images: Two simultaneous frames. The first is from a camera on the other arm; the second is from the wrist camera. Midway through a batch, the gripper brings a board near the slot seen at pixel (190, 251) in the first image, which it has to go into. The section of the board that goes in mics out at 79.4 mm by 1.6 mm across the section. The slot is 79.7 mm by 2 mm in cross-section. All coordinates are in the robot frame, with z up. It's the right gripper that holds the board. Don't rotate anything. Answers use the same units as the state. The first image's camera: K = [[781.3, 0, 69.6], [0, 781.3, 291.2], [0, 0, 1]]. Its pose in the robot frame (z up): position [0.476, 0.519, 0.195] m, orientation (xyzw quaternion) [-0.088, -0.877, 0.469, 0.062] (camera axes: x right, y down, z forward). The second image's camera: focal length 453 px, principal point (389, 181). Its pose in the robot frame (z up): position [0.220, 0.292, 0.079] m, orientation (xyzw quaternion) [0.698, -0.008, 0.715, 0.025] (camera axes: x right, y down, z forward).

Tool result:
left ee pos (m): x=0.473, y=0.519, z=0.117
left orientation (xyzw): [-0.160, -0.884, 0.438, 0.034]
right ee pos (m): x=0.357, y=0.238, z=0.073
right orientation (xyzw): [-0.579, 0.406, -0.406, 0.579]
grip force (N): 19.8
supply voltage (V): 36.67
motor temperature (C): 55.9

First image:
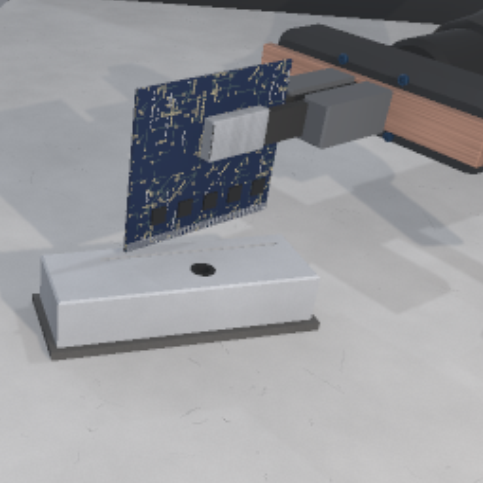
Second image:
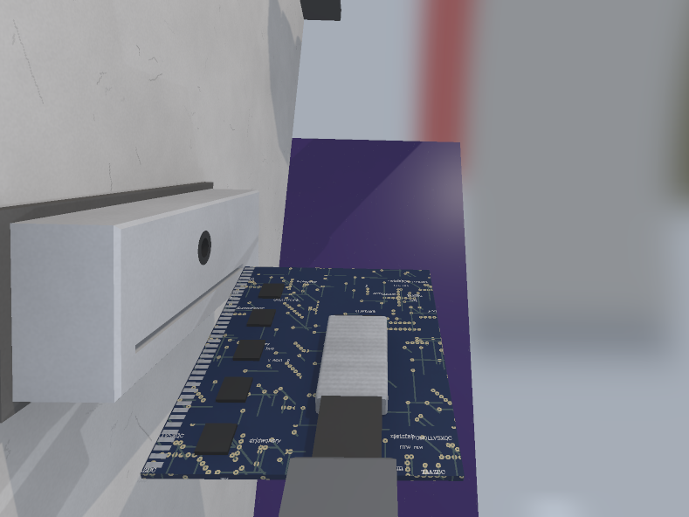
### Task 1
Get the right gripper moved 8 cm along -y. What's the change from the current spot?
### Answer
x=0.000, y=-0.080, z=0.000
